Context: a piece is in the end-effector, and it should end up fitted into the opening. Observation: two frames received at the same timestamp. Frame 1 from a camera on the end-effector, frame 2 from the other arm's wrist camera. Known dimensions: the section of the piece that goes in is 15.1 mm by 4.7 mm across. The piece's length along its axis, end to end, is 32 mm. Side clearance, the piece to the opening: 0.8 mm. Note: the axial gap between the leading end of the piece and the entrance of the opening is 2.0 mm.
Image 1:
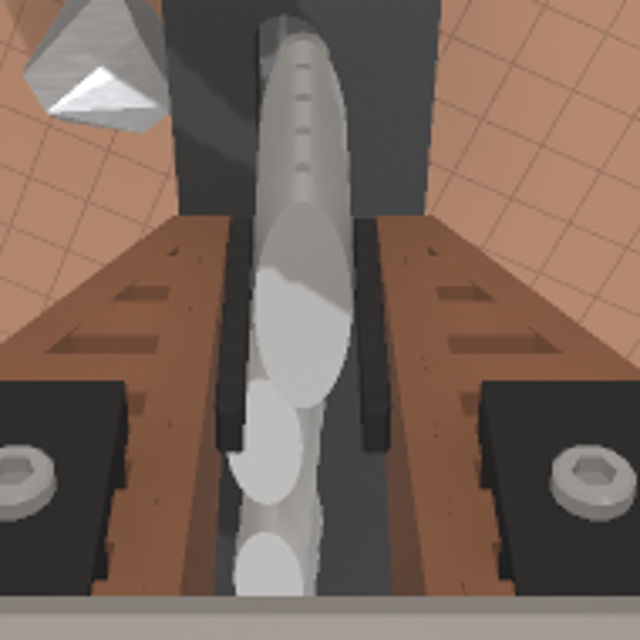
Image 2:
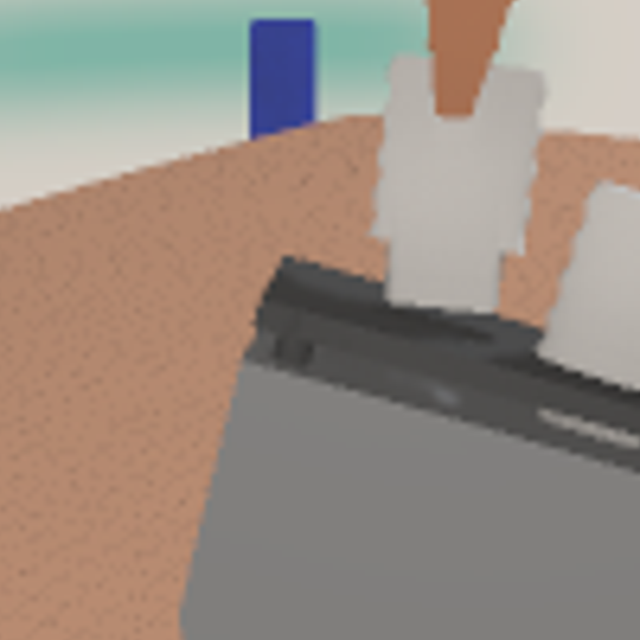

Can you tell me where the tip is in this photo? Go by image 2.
(439, 305)
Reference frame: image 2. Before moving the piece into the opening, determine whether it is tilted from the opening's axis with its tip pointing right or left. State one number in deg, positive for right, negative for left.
10
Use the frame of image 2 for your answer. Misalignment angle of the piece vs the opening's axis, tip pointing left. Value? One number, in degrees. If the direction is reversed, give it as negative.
-10
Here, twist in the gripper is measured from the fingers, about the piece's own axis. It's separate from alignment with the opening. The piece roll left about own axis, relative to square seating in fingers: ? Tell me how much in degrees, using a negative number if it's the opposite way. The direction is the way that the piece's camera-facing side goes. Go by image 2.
0
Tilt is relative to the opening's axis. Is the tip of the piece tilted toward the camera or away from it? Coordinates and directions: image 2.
toward
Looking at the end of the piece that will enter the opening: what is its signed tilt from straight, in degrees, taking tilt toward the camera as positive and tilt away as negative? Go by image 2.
5°
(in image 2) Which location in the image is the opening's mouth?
(435, 323)
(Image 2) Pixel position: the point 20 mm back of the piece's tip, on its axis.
(458, 155)
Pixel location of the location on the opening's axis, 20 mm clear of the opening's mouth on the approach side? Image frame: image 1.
(264, 231)
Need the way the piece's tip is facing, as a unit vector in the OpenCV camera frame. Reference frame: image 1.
[0.00, -0.50, 0.86]
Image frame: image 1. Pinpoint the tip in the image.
(303, 100)
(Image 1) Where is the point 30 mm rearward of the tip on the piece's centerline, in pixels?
(303, 291)
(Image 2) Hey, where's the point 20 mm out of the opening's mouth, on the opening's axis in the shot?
(480, 179)
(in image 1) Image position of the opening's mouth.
(288, 87)
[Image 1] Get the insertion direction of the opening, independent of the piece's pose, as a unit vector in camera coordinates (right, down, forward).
[0.09, -0.64, 0.76]
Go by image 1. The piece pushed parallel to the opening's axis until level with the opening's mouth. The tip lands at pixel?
(305, 87)
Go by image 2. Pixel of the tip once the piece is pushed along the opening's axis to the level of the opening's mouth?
(435, 319)
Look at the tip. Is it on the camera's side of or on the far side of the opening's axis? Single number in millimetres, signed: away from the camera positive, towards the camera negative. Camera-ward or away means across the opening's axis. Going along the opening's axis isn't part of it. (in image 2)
1.6
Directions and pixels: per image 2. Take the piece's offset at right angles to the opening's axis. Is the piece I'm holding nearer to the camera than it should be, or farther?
It's farther than it should be.
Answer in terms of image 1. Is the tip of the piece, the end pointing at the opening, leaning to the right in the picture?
No
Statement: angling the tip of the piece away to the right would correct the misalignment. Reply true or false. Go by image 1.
true
